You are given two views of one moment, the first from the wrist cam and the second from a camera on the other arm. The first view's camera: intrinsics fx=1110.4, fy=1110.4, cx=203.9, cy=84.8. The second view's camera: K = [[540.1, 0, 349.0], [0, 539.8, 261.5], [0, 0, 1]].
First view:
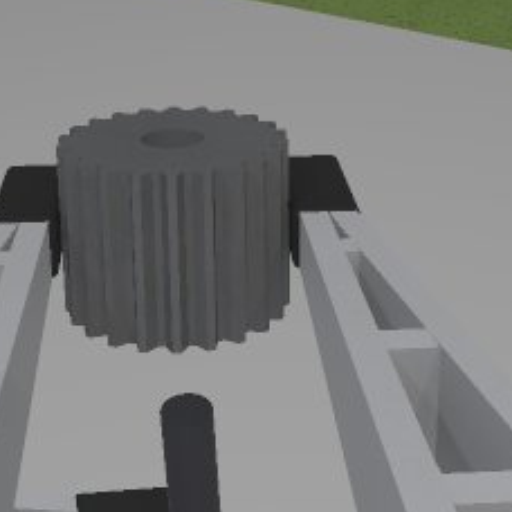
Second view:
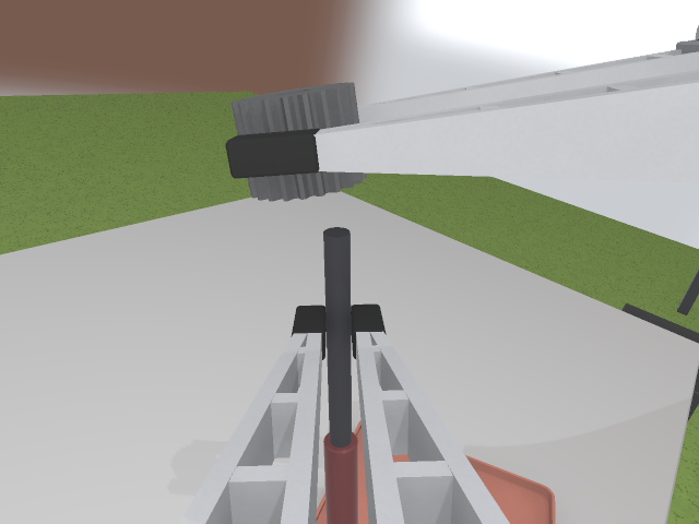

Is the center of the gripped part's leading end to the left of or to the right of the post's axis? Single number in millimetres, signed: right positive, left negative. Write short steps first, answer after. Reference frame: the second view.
Leading end at [308, 184], post at [336, 232]
Gap along the axis ≈ 11.8 mm
Pushed straight on, it lands at [310, 231]
Its miss has a component of 25.9 px left
Scale that way ≈ 4.13 px/mm
Offset = 25.9 / 4.13 = 6.3 mm
Final answer: -6.3

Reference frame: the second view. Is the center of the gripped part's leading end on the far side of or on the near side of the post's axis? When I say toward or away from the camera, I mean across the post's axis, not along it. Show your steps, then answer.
The second view: leading end at [308, 184], post at [336, 232]
The first view: leading end at [177, 299], post at [186, 410]
Let g be the gap along the axis, d the offset away from the second view's camera, and s the offset to the right in the second view
s ≈ -6.3 mm
In the second view it looks 11.3 mm out along the axis: 0.93 g + 0.37 d + 0.01 s = 11.3
In the first view it looks 0.1 mm across the axis (right is positive): 0.99 d + 0.16 s = 0.1
Solving: g = 11.8 mm, d = 1.1 mm
Final answer: far side

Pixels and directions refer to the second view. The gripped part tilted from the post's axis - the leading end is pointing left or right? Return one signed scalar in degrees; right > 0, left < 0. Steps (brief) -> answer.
Leading end at [308, 184]
20 mm back along its center line: [293, 96]
If it were straight, that would be at [305, 95]
The difference has a component of 12.2 px left
At about 4.57 px/mm, that's 12.2 / 4.57 = 2.7 mm
Its tail end leans asin(2.7 / 20) = 8° that way, so its leading end points right
Final answer: 8

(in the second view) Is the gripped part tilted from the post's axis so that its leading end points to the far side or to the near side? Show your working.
If it were straight, the gripped part would be seen about 73° from end-on
It's seen about 78° from end-on
Its tail end leans 78 - 73 = 5° to the far side, so its leading end points to the near side
Final answer: near side
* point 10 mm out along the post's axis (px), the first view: [180, 342]
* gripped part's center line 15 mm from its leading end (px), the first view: [174, 184]
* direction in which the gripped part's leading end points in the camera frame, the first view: [0.02, 0.97, 0.25]
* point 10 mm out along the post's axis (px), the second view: [336, 192]
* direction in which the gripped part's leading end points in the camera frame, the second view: [0.14, 0.92, 0.36]
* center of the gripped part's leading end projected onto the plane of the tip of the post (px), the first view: [184, 377]

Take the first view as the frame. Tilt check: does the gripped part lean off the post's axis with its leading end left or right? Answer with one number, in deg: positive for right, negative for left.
-3

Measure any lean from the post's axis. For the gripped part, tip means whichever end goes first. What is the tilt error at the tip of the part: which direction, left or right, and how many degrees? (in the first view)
Left, 3°
